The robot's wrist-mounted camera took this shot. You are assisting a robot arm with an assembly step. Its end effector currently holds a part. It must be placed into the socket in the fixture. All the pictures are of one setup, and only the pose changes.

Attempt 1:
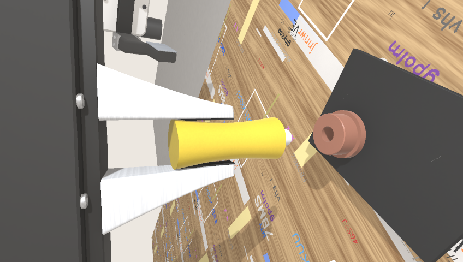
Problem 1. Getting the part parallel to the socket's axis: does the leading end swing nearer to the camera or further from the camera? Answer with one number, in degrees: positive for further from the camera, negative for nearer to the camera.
+0.2
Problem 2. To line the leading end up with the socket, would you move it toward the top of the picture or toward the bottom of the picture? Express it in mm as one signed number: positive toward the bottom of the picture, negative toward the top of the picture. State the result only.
-1.7
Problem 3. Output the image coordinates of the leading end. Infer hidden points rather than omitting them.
(286, 137)

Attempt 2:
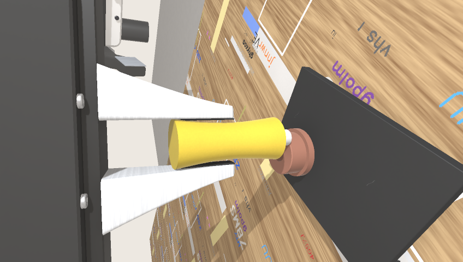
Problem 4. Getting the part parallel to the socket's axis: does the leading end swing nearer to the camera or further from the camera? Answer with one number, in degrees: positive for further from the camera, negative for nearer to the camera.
0.0
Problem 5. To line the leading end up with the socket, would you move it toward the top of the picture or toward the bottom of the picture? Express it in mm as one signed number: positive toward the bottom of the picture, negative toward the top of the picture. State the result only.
+8.1
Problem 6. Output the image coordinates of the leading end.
(286, 137)
